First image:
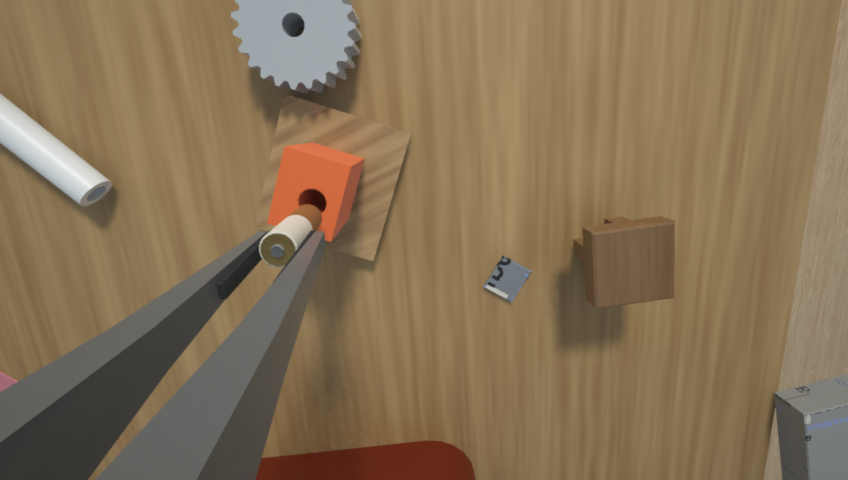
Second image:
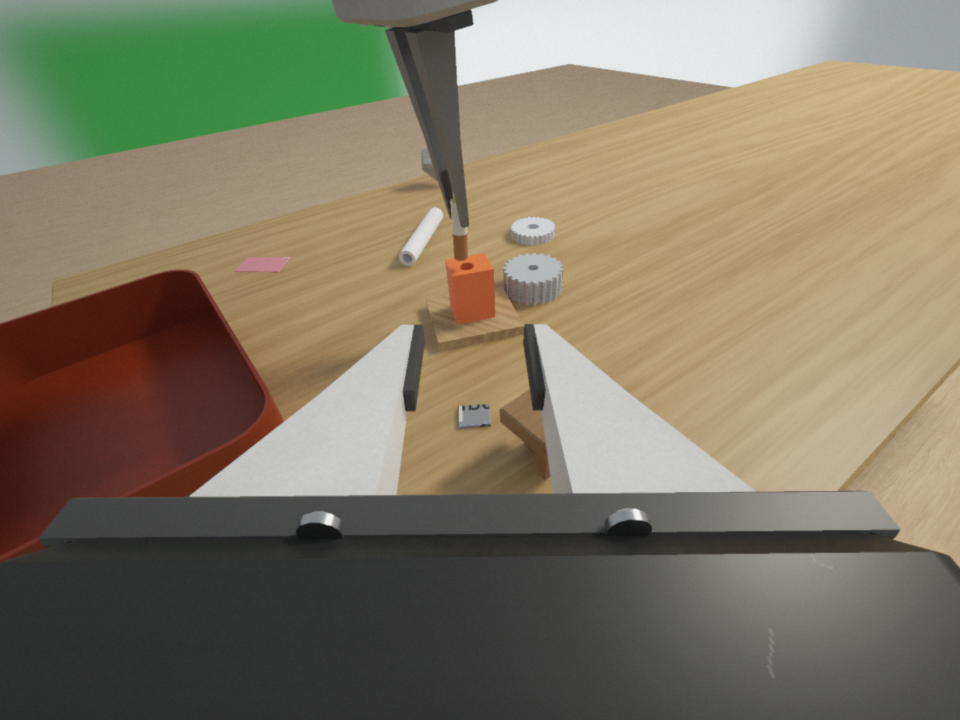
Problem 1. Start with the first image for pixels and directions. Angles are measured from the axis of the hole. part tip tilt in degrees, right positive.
-4

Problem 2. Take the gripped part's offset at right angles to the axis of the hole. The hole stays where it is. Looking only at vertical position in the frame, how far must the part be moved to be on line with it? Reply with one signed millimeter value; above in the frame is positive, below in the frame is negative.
+4 mm
